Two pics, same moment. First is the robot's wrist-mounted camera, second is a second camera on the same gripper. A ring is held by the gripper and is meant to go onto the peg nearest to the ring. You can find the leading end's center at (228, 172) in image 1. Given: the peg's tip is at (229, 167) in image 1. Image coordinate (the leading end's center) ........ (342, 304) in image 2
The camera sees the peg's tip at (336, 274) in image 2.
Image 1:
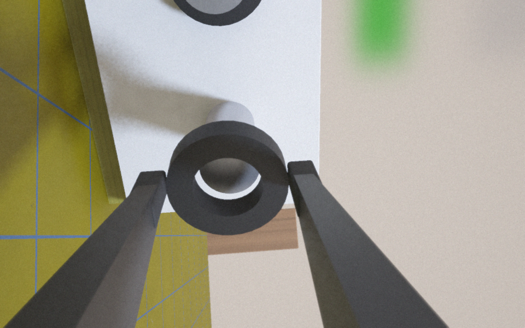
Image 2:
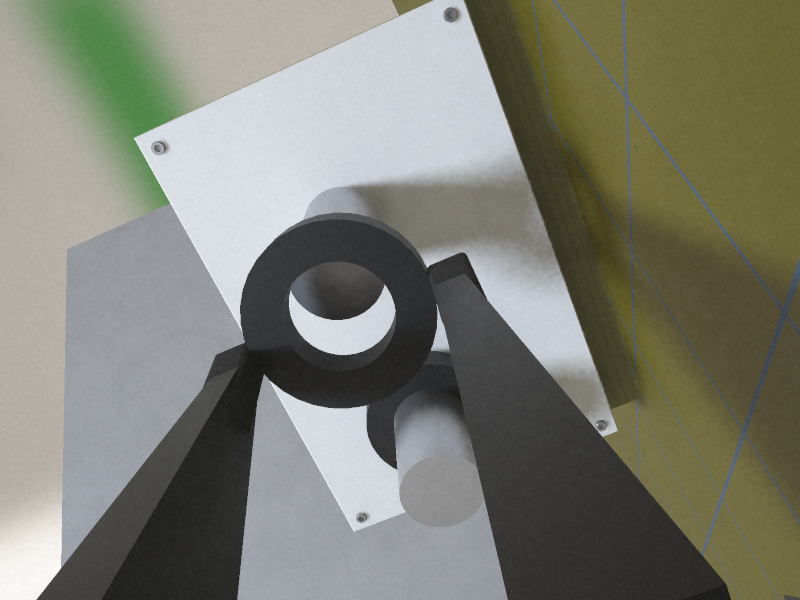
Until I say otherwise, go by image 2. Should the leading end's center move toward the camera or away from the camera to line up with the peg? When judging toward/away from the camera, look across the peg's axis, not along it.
Toward
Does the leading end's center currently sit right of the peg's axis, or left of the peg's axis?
Right
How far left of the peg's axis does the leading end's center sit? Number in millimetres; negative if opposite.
-2.2
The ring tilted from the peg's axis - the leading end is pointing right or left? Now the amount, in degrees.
Right, 3 degrees
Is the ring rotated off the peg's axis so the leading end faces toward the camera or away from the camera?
Away
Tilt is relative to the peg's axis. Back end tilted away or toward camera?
toward
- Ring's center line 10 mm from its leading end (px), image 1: (228, 187)
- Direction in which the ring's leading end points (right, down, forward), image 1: [-0.07, -0.52, 0.85]
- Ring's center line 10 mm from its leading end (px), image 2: (339, 316)
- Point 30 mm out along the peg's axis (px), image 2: (330, 319)
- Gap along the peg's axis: 12.2 mm
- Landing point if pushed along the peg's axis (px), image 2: (344, 287)
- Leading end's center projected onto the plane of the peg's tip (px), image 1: (228, 158)
